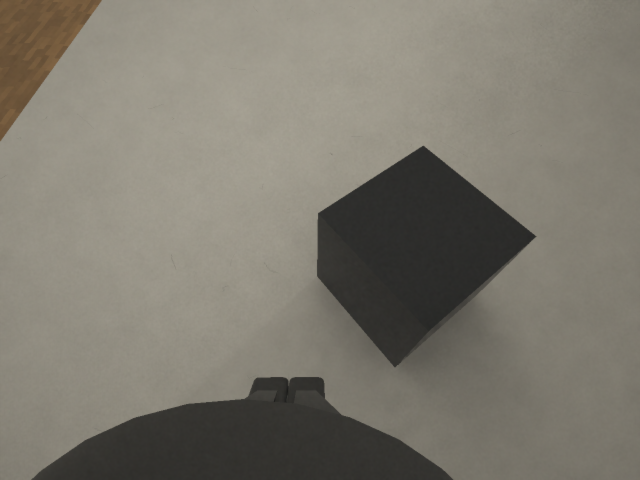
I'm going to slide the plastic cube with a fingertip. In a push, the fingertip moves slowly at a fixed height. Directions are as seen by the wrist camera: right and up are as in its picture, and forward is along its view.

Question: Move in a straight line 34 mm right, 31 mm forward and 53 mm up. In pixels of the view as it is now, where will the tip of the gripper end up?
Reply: [383, 222]

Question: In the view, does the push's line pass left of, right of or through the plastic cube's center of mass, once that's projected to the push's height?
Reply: Left of it

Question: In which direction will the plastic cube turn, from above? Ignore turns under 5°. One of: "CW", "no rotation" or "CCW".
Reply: CW
